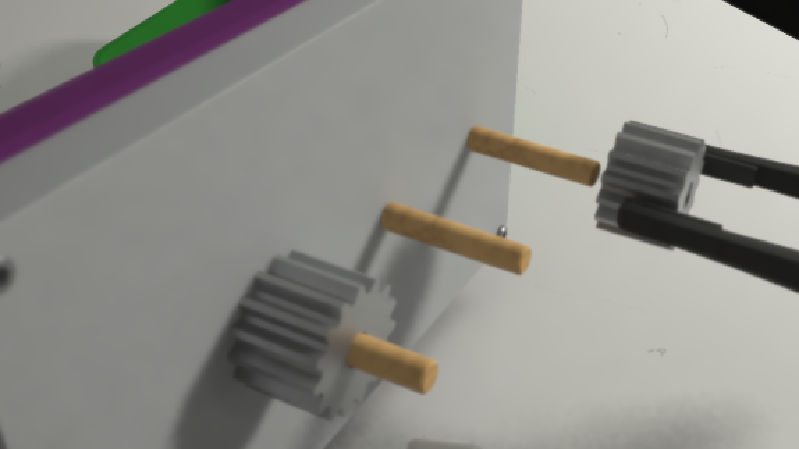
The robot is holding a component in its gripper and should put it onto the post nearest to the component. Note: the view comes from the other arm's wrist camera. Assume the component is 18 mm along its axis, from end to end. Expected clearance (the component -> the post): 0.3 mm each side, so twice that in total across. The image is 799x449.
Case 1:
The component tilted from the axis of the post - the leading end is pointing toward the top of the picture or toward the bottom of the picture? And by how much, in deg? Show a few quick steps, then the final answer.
Leading end at (614, 175)
10 mm back along its center line: (654, 186)
If it were straight, that would be at (653, 186)
The difference has a component of 0.5 px toward the top of the picture
At about 4.25 px/mm, that's 0.5 / 4.25 = 0.1 mm
Its tail end leans asin(0.1 / 10) = 1° that way, so its leading end points toward the bottom of the picture
Answer: down, 1°
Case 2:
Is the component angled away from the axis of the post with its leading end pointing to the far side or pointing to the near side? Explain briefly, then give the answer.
If it were straight, the component would be seen about 76° from end-on
It's seen about 78° from end-on
Its tail end leans 78 - 76 = 2° to the far side, so its leading end points to the near side
Answer: near side
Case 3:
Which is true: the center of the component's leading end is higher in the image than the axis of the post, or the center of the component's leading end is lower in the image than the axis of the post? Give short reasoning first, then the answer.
Leading end at (614, 175), post at (596, 174)
Gap along the axis ≈ 4.5 mm
Pushed straight on, it lands at (596, 169)
Its miss has a component of 4.8 px toward the top of the picture
Scale that way ≈ 4.17 px/mm
Offset = 4.8 / 4.17 = 1.2 mm
Answer: higher
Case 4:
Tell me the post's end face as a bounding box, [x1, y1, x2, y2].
[592, 163, 600, 185]
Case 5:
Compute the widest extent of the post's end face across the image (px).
23 px
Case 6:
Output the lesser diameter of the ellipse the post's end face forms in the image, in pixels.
6 px
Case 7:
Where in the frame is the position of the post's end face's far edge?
(599, 175)
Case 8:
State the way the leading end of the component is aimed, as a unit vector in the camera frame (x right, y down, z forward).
[-0.92, -0.29, 0.25]
